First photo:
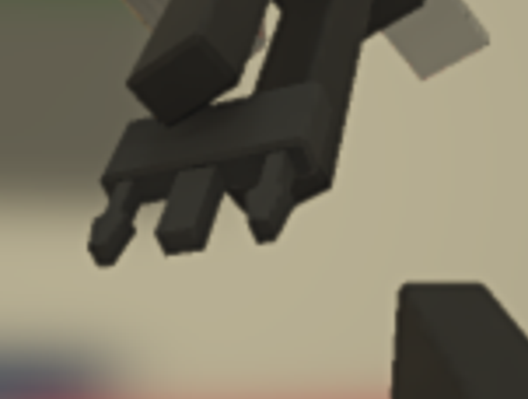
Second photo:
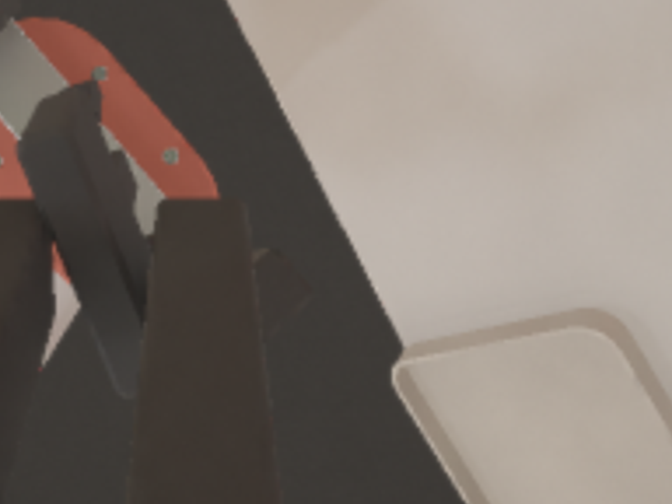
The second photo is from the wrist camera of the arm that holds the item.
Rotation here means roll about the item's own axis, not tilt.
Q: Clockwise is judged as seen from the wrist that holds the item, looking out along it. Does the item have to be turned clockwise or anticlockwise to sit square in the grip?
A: Clockwise

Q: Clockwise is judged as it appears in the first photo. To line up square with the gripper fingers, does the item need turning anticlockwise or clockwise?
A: Anticlockwise

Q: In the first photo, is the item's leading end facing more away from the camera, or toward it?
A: Toward
